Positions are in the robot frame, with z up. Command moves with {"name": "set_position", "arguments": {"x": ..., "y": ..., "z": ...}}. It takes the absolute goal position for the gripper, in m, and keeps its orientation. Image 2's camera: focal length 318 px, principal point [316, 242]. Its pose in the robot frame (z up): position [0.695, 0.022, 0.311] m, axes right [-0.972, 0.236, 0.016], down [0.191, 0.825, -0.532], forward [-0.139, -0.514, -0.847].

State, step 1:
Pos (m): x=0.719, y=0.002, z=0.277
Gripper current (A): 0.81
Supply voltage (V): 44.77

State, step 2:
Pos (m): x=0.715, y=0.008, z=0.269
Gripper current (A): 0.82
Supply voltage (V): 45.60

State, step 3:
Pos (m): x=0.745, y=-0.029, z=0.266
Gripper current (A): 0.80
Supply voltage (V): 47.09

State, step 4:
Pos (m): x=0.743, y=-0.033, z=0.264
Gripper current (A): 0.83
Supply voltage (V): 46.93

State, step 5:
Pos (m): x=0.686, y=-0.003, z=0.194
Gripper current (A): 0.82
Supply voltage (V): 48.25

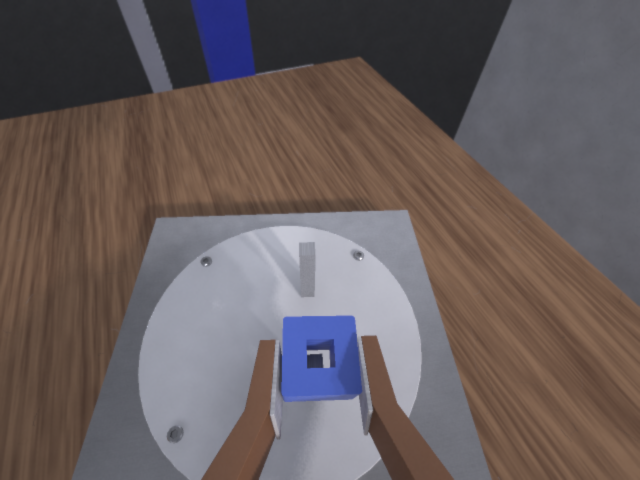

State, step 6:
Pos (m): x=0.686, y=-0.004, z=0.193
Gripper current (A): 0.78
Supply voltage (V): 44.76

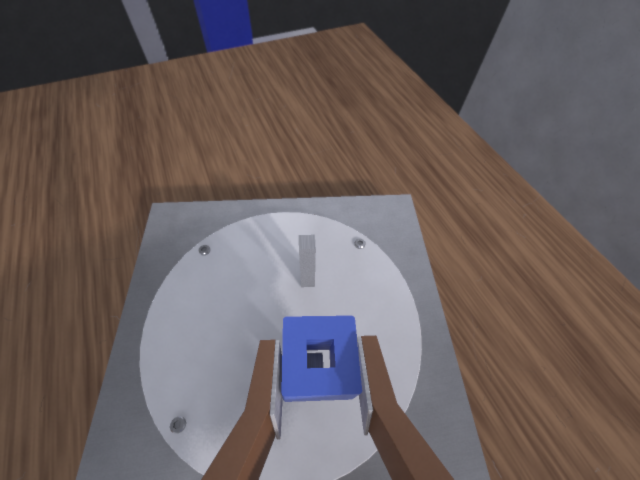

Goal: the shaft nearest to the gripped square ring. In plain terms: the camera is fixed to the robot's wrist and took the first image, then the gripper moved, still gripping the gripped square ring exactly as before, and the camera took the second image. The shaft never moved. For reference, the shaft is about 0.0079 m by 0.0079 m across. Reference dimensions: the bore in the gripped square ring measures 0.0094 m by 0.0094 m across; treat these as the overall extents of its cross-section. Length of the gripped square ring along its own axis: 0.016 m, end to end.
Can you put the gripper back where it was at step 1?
{"name": "set_position", "arguments": {"x": 0.719, "y": 0.002, "z": 0.277}}
